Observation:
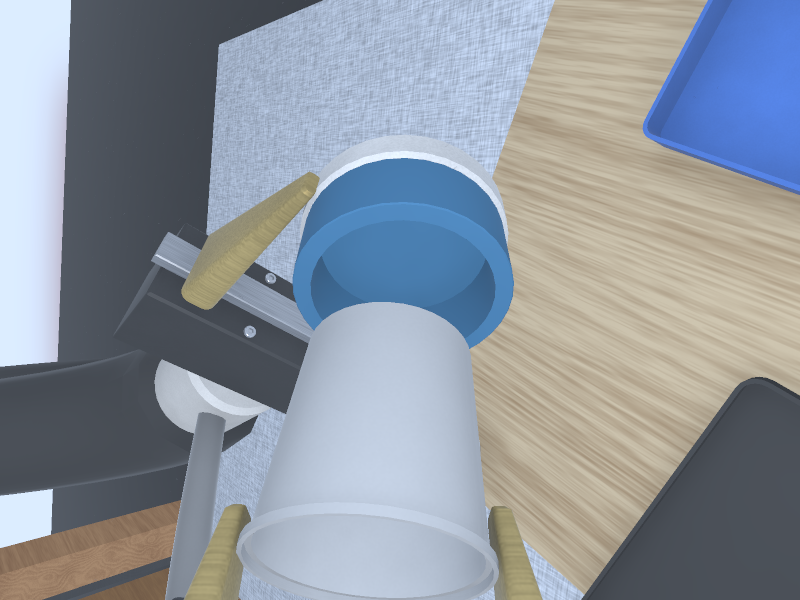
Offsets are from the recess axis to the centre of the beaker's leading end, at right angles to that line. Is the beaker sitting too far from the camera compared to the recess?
Yes
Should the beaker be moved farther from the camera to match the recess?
No
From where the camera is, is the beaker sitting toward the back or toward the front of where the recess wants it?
back
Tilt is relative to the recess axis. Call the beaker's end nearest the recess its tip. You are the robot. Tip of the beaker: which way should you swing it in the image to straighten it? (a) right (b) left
b
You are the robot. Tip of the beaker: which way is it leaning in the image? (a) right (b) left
a
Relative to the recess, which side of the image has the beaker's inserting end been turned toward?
Right
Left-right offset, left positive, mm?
3.4 mm
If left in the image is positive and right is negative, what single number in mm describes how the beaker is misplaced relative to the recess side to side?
+3.4 mm
